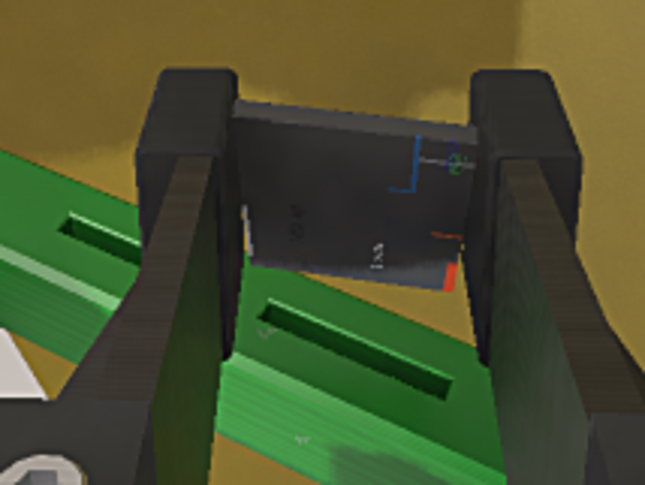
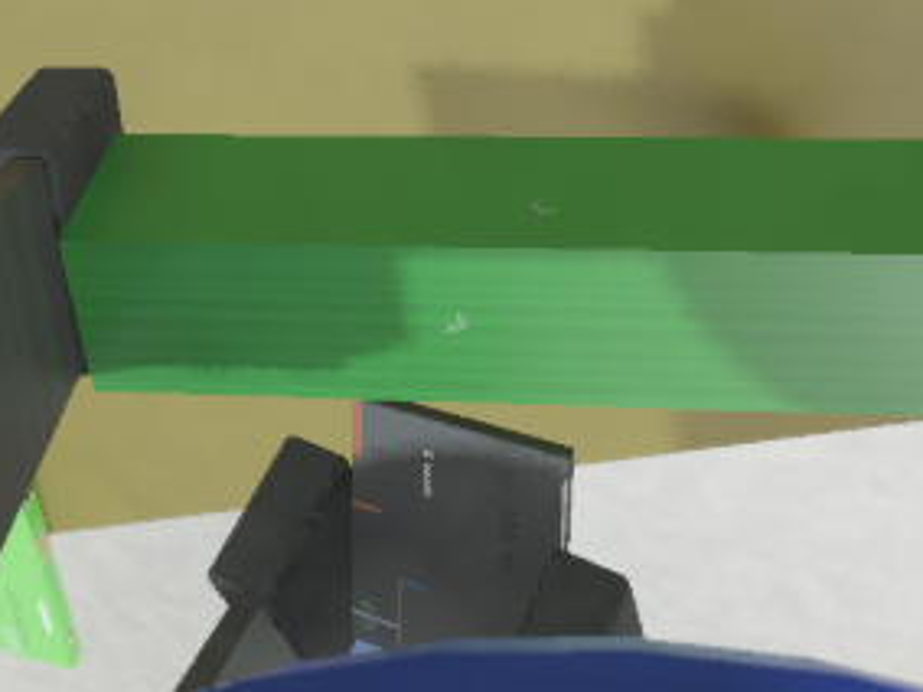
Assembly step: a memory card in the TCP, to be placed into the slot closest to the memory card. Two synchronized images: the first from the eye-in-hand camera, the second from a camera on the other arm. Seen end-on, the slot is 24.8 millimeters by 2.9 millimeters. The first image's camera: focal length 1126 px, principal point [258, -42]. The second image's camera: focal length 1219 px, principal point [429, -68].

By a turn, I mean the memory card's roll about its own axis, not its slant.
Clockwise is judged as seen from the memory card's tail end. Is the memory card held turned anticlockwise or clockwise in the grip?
Clockwise
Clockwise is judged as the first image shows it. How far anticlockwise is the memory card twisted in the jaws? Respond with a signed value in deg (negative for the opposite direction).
-7
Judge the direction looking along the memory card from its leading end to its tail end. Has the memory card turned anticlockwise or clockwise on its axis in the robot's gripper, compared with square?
Anticlockwise
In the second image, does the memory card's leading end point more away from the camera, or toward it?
Toward
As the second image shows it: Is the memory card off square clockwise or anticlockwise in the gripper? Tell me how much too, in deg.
Anticlockwise, 7°
